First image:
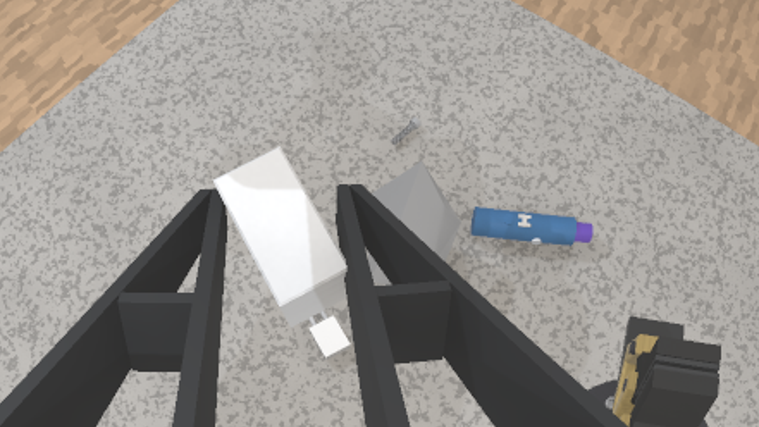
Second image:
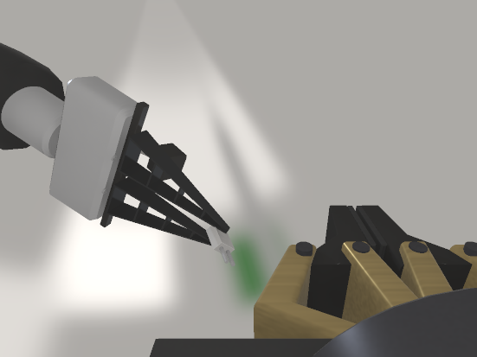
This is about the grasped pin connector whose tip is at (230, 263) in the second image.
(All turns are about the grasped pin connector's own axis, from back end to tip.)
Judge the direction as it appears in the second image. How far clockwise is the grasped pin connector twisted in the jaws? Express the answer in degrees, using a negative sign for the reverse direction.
+25.6
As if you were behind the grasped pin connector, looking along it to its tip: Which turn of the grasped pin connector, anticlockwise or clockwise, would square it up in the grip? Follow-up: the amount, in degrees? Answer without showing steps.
25.6 degrees clockwise
